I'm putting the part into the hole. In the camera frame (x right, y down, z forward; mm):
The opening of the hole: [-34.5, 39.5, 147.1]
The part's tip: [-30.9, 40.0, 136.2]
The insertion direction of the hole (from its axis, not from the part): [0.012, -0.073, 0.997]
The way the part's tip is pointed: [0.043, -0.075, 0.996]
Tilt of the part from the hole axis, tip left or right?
right
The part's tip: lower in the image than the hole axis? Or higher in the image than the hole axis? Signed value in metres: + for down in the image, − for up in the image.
-0.0002
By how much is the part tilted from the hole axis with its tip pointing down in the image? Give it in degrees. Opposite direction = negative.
-0.1
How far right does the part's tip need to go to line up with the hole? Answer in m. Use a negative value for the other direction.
-0.0037
